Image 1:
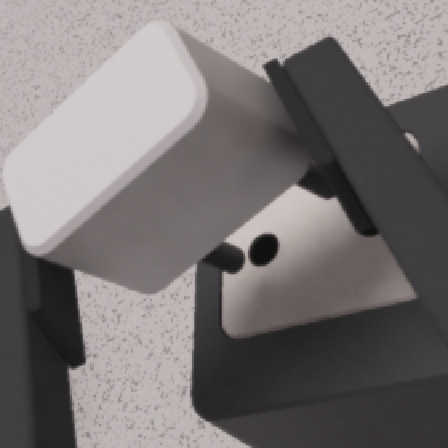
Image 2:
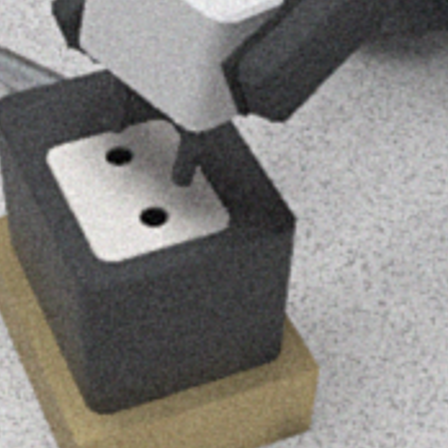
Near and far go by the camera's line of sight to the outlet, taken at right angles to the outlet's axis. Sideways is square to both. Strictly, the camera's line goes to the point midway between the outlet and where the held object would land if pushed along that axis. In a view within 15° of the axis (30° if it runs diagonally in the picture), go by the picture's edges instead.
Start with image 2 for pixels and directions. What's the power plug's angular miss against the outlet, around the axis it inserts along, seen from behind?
22 degrees counterclockwise
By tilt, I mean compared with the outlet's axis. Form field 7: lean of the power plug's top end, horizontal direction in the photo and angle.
Right, 11°
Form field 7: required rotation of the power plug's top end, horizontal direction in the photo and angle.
Left, 11°
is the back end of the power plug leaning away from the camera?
yes
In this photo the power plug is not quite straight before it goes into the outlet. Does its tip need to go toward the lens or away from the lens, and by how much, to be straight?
Away from the lens, 4°
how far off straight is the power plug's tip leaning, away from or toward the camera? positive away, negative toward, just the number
-4°
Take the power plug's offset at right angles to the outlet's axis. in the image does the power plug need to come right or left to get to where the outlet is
left
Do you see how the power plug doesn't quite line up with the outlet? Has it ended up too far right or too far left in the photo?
It's ended up too far right.
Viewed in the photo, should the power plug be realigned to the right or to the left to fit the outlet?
Left
